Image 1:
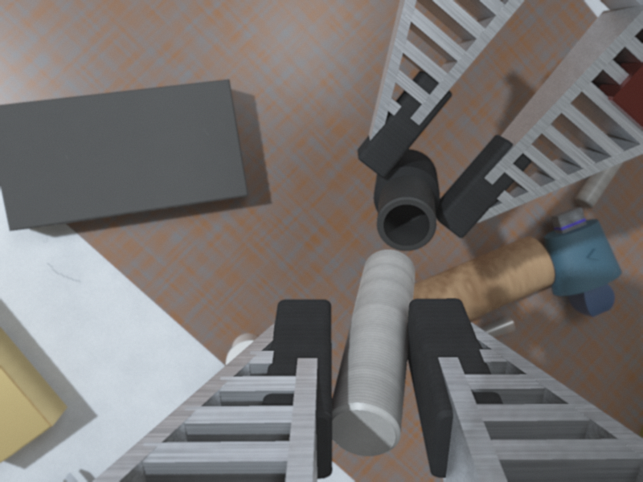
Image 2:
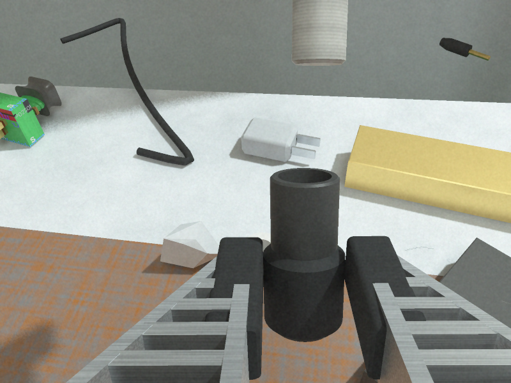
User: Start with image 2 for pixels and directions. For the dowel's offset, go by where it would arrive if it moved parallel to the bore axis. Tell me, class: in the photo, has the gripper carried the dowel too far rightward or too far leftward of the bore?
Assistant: It has carried it too far rightward.

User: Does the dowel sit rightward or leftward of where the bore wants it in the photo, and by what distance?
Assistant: Rightward, 2.1 mm

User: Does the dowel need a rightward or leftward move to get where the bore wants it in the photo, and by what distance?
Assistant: Leftward, 2.1 mm

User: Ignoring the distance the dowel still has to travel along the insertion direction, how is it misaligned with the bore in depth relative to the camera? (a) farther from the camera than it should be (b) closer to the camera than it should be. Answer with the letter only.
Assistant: a

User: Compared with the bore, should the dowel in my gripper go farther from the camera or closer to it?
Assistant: It should go closer to the camera.

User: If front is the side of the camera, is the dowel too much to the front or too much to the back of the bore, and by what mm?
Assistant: Too much to the back, 2.0 mm.

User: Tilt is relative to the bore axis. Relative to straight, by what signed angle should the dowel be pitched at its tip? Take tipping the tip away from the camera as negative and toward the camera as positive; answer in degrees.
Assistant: -4°

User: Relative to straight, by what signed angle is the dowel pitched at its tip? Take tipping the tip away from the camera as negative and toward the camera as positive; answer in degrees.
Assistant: +4°
